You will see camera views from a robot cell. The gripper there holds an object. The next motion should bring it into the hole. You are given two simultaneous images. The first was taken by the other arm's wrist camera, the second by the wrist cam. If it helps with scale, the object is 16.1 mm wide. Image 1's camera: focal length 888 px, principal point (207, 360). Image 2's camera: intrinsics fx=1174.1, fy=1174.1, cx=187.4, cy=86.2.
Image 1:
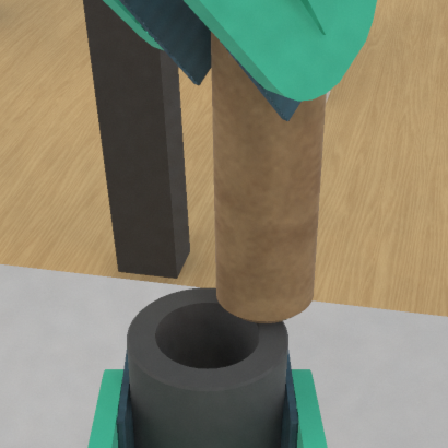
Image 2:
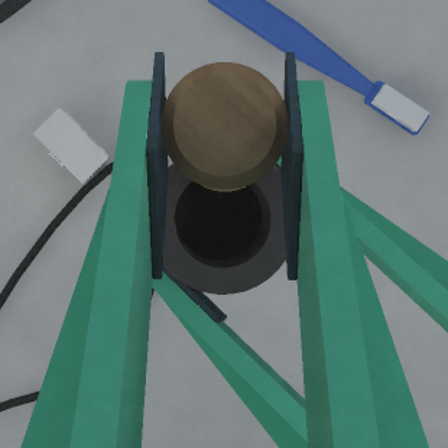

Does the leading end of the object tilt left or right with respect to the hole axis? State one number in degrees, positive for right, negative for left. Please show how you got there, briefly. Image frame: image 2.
Leading end at (224, 145)
50 mm back along its center line: (224, 128)
If it were straight, that would be at (238, 129)
The difference has a component of 14.2 px left
At about 7.63 px/mm, that's 14.2 / 7.63 = 1.9 mm
Its tail end leans asin(1.9 / 50) = 2° that way, so its leading end points right
Answer: 2
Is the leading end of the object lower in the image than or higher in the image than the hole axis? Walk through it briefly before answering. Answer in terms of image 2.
Leading end at (224, 145), hole at (222, 219)
Gap along the axis ≈ 0.4 mm
Pushed straight in, it lands at (224, 145)
Its miss has a component of 73.6 px up in the image
Scale that way ≈ 5.79 px/mm
Offset = 73.6 / 5.79 = 12.7 mm
Answer: Higher
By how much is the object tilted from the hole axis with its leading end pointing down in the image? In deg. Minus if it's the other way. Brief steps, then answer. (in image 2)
Leading end at (224, 145)
50 mm back along its center line: (224, 128)
If it were straight, that would be at (238, 129)
The difference has a component of 1.1 px up in the image
At about 7.62 px/mm, that's 1.1 / 7.62 = 0.1 mm
Its tail end leans asin(0.1 / 50) = 0° that way
Answer: 0
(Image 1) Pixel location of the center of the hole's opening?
(207, 334)
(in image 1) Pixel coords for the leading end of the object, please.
(264, 300)
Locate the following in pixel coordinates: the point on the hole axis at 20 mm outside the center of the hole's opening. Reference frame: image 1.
(207, 227)
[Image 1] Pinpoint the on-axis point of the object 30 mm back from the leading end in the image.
(268, 131)
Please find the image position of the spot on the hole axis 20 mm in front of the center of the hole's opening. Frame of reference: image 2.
(227, 221)
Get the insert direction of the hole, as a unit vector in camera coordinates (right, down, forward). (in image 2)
[-0.01, 0.09, 1.00]
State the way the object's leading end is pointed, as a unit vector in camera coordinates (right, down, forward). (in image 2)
[0.03, 0.09, 1.00]
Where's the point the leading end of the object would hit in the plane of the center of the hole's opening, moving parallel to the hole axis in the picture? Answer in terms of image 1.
(264, 302)
